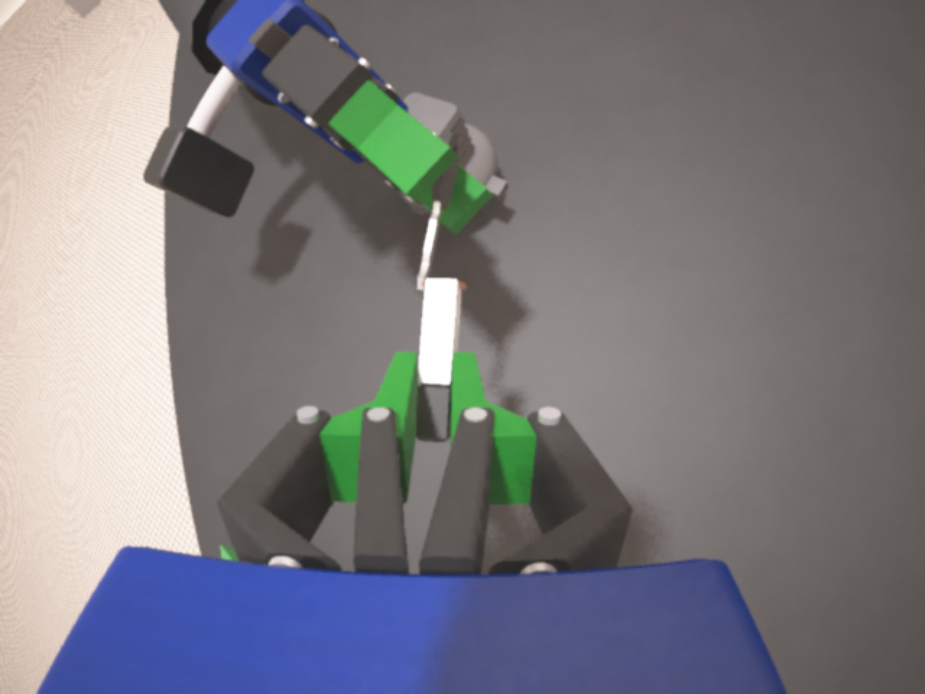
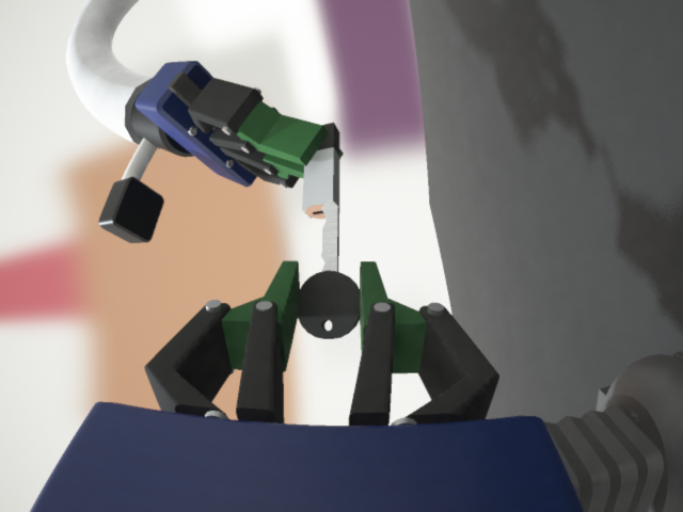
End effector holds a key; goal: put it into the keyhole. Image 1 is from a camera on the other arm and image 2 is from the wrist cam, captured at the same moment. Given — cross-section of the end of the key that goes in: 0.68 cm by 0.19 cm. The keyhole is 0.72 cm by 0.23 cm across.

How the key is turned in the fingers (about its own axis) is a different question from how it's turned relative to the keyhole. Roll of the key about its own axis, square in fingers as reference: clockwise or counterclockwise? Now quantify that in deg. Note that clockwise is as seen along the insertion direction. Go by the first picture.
19° counterclockwise

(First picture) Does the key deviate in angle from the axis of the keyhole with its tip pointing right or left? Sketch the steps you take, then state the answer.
Tip at (420, 290)
50 mm back along its center line: (452, 141)
If it were straight, that would be at (434, 144)
The difference has a component of 17.5 px right
At about 3.08 px/mm, that's 17.5 / 3.08 = 5.7 mm
Its back end leans asin(5.7 / 50) = 7° that way, so its tip points left
=> Left

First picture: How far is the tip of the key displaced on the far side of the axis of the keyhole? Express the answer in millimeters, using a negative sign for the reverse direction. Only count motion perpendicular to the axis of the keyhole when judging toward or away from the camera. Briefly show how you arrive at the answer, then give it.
The first picture: tip at (420, 290), keyhole at (444, 285)
The second picture: tip at (330, 200), keyhole at (321, 212)
Let g be the gap along the axis, d the offset away from the first picture's camera, and s the offset to the right in the first picture
s ≈ -6.7 mm
In the first picture it looks -1.9 mm out along the axis: 0.97 g - 0.26 d - 0.01 s = -1.9
In the second picture it looks 3.5 mm across the axis (right is positive): 0.85 d + 0.53 s = 3.5
Solving: g = 0.2 mm, d = 8.3 mm
=> +8.3

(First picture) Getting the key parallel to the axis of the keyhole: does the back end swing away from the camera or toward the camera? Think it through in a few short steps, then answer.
Tip at (420, 290)
50 mm back along its center line: (452, 141)
If it were straight, that would be at (434, 144)
The difference has a component of 5.6 px toward the camera
At about 1.54 px/mm, that's 5.6 / 1.54 = 3.6 mm
Its back end leans asin(3.6 / 50) = 4° that way, so its tip points away from the camera
=> Away

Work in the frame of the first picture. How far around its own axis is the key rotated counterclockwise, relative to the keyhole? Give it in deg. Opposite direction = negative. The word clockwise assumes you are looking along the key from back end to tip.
+1
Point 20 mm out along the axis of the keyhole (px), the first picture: (449, 220)
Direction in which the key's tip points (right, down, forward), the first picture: [-0.18, 0.98, -0.08]
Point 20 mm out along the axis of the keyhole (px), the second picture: (319, 258)
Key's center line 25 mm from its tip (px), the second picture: (329, 265)
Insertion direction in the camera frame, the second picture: [0.00, -0.94, 0.34]
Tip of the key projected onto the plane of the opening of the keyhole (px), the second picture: (330, 200)
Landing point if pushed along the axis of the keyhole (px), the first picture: (420, 291)
